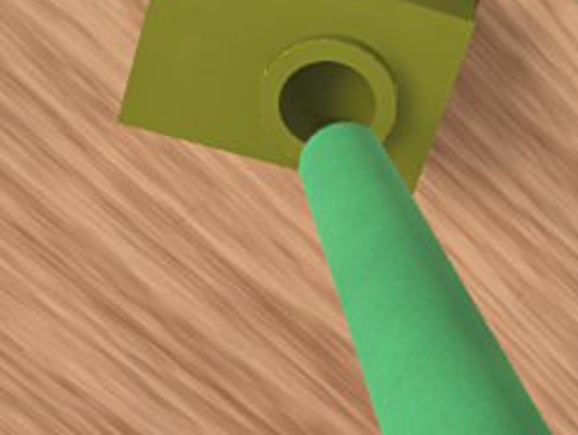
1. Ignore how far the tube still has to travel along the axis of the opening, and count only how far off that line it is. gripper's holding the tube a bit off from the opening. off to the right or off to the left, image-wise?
to the right
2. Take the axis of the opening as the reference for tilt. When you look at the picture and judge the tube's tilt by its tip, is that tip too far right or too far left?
The tip is too far left.
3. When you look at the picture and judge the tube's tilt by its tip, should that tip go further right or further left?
The tip should go further right.
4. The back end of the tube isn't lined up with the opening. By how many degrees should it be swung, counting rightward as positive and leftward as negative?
-14°
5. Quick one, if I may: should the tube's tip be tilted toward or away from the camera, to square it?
Toward
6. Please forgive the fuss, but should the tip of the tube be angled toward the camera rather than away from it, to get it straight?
Yes
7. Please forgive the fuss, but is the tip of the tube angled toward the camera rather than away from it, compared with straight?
No
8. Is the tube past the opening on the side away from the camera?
Yes
